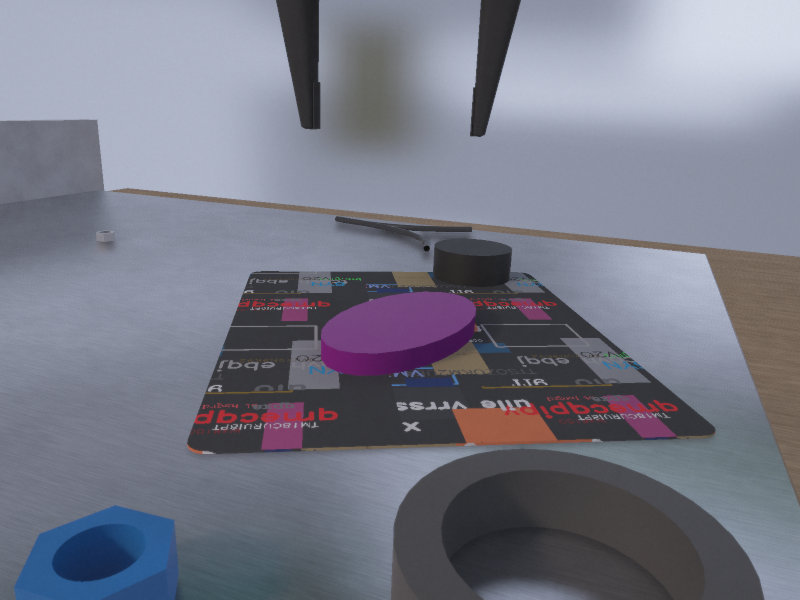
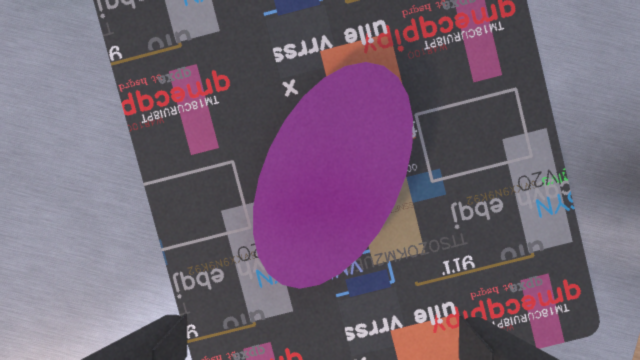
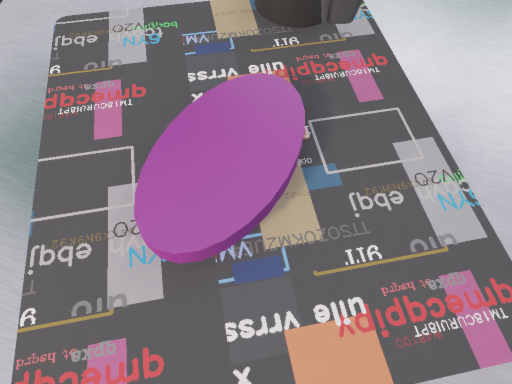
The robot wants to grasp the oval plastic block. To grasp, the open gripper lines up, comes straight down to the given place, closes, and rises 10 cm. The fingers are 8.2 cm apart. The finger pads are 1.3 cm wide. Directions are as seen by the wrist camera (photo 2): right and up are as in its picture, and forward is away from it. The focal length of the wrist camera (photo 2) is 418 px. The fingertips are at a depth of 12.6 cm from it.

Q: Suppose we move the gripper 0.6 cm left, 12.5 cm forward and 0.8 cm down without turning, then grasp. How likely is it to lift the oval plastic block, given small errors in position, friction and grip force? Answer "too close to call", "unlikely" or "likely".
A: unlikely
